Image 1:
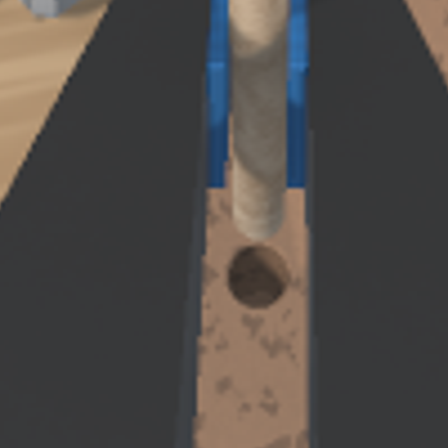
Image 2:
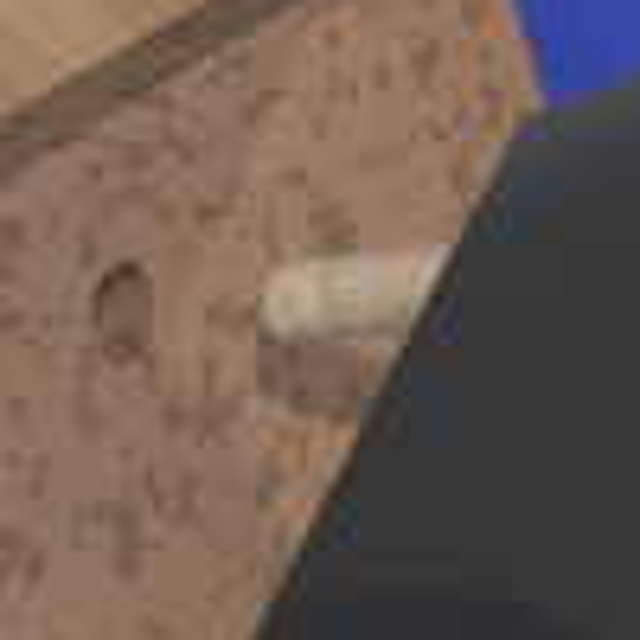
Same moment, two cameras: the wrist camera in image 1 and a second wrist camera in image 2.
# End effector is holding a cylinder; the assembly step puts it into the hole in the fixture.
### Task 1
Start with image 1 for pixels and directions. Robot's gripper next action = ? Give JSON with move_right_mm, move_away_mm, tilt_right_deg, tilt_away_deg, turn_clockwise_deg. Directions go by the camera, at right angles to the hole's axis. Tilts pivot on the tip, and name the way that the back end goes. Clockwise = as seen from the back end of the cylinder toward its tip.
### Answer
{"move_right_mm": -0.1, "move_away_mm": 0.2, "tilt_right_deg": 0, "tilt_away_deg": 0, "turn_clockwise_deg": 0}
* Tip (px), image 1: (259, 213)
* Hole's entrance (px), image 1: (258, 274)
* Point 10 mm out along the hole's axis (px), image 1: (258, 232)
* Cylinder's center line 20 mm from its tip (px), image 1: (259, 114)
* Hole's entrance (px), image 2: (127, 313)
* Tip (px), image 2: (290, 300)
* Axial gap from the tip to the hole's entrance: 15 mm
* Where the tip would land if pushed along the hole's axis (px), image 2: (127, 316)
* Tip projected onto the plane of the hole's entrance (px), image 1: (259, 276)
